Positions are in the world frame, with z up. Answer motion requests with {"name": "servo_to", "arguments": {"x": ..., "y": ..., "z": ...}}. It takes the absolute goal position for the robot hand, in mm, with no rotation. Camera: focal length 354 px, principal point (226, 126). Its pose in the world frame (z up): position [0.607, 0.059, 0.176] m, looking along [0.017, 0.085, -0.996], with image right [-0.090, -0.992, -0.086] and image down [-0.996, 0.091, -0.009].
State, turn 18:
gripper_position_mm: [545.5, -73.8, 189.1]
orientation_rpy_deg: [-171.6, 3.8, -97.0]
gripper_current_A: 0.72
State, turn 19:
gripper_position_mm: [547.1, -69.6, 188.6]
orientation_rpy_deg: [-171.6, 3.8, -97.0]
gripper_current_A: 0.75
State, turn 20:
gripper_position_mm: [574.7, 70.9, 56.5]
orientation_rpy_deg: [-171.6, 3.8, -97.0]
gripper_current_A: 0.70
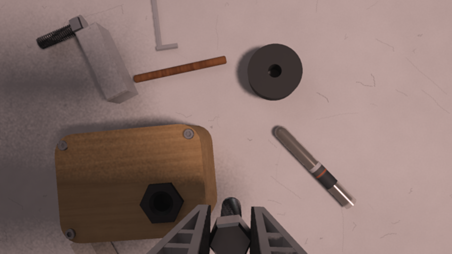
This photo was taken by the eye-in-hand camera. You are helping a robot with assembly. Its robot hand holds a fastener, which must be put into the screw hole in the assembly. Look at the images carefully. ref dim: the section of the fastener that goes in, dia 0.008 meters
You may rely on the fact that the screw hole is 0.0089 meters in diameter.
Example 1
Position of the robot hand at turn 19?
[547.1, -69.6, 188.6]
